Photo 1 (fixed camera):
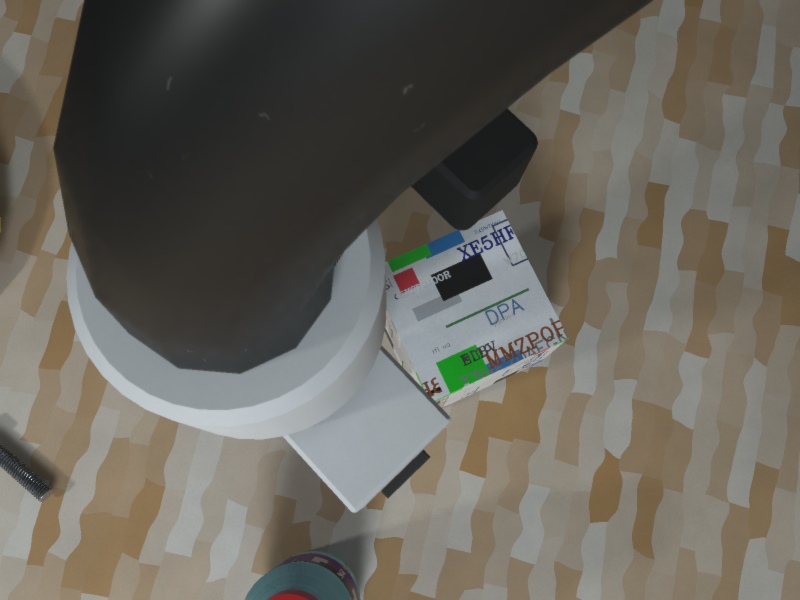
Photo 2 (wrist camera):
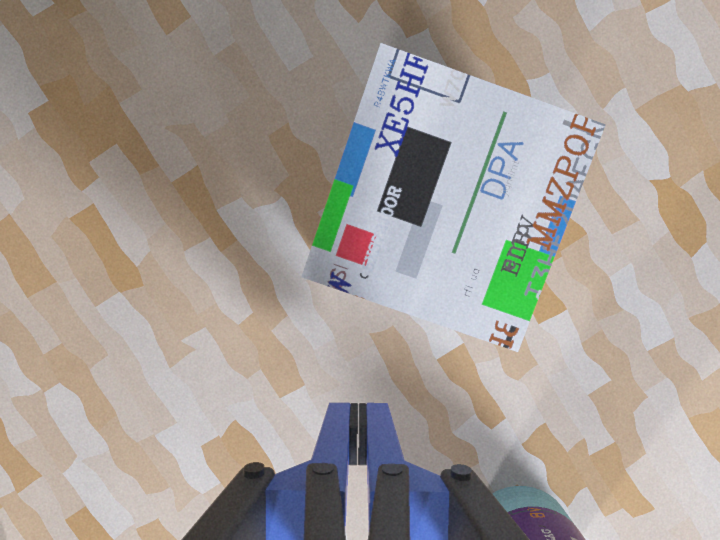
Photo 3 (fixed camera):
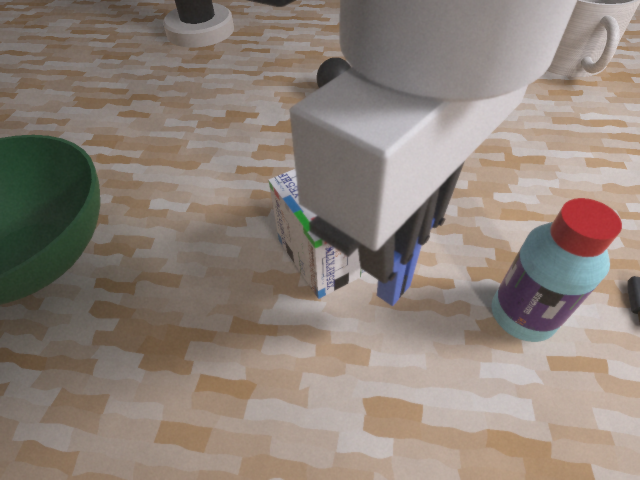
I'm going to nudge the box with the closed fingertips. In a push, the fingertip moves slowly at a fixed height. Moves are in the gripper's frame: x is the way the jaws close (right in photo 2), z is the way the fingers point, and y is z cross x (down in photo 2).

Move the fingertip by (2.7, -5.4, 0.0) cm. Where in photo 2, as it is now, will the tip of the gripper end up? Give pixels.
(448, 253)

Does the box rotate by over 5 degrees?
Yes
